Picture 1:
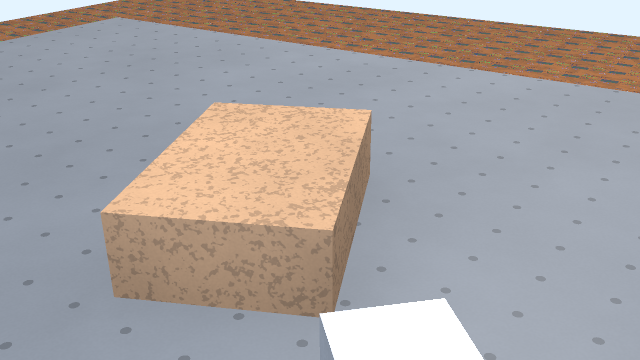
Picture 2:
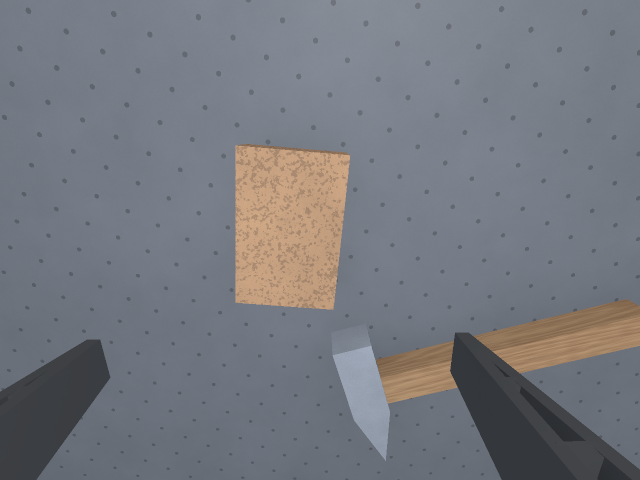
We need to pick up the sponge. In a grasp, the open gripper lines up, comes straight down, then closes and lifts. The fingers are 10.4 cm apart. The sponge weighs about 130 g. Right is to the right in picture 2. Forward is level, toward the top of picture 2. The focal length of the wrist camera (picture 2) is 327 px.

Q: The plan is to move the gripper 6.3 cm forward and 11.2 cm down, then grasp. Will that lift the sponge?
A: No

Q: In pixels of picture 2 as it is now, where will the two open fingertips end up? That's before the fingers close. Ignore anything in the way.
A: (204, 134) and (388, 131)

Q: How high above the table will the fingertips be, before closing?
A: 1.5 cm

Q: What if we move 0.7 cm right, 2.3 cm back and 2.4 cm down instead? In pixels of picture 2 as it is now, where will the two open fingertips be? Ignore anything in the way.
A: (173, 367) and (438, 362)

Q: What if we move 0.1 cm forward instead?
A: (104, 356) and (452, 350)

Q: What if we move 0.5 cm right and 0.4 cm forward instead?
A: (119, 347) and (470, 340)

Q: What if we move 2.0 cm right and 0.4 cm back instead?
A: (173, 368) and (516, 361)

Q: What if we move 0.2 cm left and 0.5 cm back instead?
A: (101, 372) and (442, 366)

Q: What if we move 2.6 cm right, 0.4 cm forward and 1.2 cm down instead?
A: (204, 325) and (518, 319)
